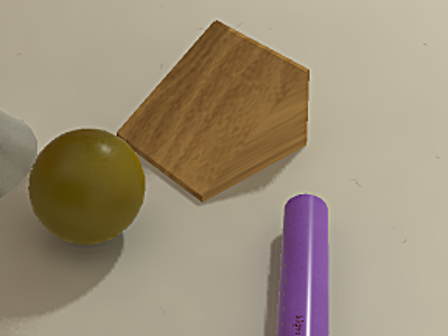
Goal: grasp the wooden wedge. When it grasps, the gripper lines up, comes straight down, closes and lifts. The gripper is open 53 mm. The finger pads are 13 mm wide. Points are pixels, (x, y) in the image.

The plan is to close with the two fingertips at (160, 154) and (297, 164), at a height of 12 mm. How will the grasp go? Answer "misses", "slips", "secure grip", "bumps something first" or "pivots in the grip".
slips
